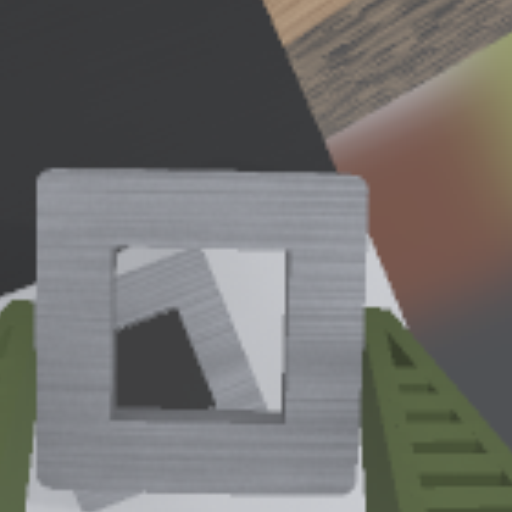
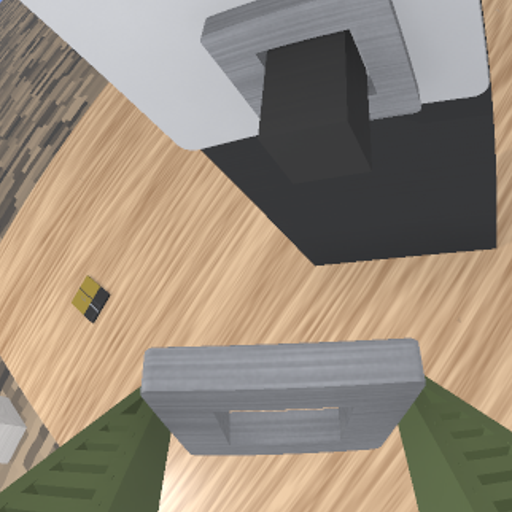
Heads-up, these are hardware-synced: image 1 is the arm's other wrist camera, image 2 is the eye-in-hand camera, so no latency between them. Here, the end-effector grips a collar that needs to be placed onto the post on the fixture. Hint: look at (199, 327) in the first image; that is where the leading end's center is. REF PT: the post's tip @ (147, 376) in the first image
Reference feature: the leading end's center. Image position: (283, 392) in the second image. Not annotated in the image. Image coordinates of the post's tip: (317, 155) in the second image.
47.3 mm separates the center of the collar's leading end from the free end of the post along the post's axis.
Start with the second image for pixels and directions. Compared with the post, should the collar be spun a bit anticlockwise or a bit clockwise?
anticlockwise
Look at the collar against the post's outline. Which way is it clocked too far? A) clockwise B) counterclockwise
A
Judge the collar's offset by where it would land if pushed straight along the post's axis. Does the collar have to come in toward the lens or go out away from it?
in
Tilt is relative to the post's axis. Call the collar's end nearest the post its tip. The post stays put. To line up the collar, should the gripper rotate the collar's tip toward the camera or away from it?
Rotate the tip 14° toward the camera.
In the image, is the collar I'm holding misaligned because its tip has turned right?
No
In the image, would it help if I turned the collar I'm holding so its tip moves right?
Yes
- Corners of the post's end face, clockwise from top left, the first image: (78, 346), (177, 307), (216, 405), (118, 444)
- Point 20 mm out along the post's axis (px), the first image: (153, 372)
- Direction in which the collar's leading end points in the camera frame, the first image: [0.00, -0.07, 1.00]
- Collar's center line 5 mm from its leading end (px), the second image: (284, 418)
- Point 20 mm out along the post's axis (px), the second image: (315, 243)
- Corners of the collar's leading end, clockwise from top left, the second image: (141, 346), (421, 336), (376, 418), (192, 425)
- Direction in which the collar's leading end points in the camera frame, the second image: [-0.03, -0.85, 0.52]
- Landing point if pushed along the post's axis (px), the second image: (294, 167)
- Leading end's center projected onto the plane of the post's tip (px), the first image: (174, 346)
